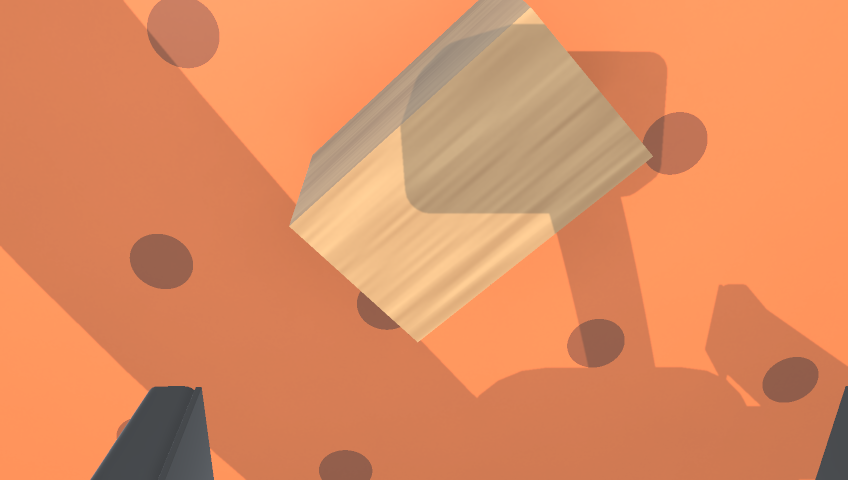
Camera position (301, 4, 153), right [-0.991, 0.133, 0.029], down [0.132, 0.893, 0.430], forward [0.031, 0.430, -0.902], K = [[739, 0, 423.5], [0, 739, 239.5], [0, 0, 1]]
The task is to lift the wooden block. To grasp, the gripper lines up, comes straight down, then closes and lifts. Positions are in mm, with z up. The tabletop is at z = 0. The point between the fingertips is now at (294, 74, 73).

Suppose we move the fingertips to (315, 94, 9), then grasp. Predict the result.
The fingers miss it, and close on air.

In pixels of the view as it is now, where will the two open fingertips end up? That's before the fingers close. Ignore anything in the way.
(208, 327) and (586, 327)

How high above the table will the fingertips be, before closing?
9 mm
